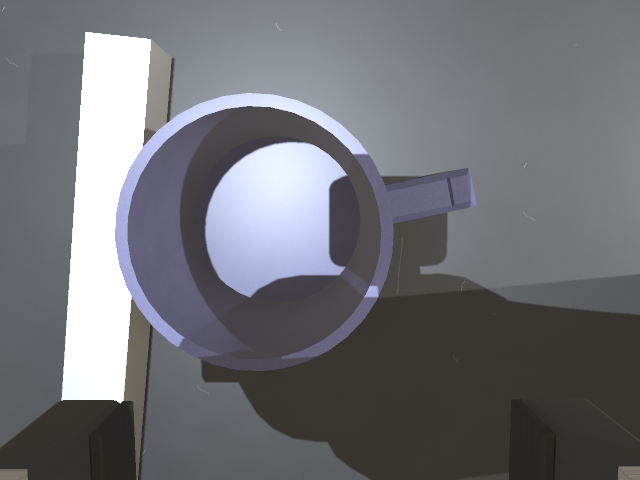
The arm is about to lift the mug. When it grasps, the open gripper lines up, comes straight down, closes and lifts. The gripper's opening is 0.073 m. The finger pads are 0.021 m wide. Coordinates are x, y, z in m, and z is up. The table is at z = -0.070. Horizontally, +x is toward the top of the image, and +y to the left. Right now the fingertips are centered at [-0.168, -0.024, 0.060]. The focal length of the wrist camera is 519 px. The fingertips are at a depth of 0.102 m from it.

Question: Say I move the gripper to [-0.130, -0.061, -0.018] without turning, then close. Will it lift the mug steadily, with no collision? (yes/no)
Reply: yes
